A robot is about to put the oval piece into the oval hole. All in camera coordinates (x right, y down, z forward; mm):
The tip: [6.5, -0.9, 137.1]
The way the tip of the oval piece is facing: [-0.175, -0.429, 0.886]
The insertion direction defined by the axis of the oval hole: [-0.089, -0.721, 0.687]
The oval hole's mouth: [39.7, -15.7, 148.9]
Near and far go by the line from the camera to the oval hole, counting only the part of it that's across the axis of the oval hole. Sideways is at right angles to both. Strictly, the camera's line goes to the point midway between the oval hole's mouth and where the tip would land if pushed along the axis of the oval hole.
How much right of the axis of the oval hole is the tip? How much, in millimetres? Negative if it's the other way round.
-33.5
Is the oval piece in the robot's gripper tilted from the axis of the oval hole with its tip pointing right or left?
left
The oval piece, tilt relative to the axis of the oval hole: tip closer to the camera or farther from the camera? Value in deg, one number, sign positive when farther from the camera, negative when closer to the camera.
+18
